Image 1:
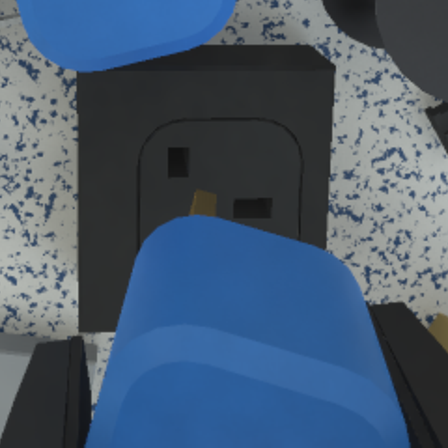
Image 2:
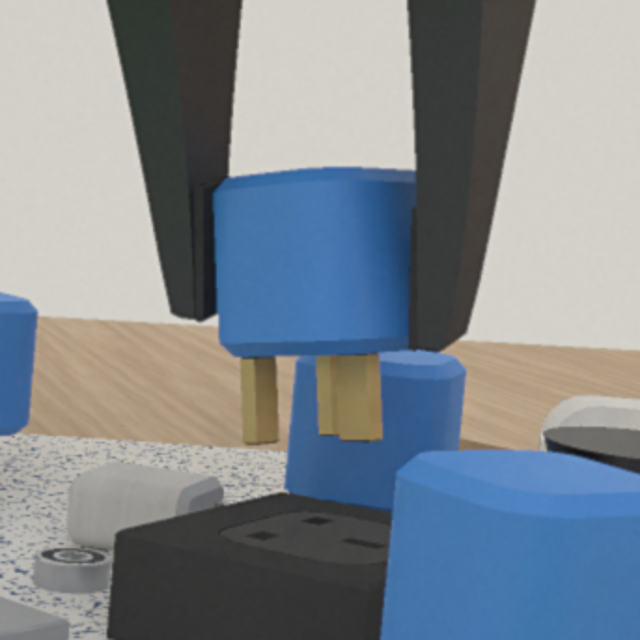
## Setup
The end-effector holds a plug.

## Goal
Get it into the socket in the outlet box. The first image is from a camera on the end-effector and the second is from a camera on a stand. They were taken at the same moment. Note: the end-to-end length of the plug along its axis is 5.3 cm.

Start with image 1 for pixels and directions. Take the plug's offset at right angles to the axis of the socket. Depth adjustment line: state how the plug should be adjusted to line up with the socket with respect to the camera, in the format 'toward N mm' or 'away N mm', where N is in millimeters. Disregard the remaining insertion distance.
toward 3 mm
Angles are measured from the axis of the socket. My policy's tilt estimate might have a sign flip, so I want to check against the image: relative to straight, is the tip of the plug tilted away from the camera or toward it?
The tip is tilted away from the camera.
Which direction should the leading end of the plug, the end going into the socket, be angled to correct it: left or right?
left
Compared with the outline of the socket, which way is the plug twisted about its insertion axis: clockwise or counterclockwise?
It's twisted clockwise.
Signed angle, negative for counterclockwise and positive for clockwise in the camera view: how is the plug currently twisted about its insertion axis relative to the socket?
14°
